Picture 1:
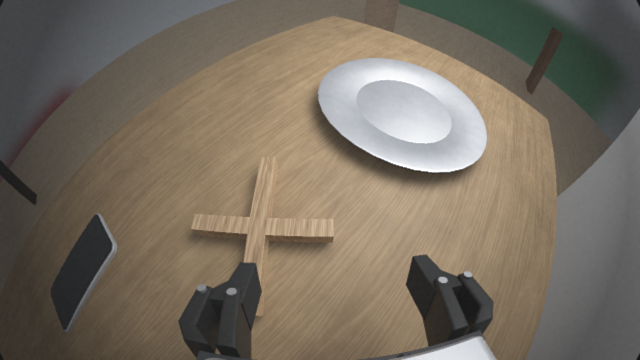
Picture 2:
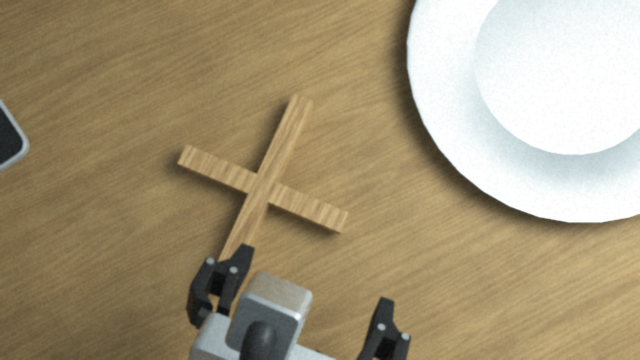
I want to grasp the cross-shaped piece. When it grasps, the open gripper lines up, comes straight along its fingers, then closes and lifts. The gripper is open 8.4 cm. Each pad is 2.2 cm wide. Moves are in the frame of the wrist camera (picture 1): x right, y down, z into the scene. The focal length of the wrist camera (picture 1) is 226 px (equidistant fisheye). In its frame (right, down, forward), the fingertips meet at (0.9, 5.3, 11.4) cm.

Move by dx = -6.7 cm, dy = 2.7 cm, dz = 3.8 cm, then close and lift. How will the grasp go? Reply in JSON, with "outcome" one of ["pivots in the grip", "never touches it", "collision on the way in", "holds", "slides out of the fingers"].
{"outcome": "holds"}
